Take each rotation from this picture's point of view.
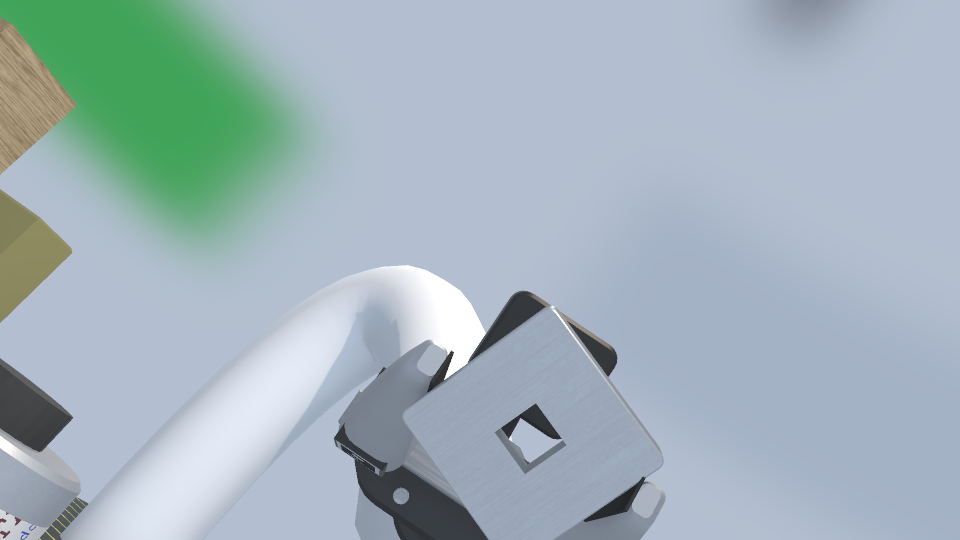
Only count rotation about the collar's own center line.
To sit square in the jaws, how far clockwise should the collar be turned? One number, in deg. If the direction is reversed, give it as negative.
-21.3
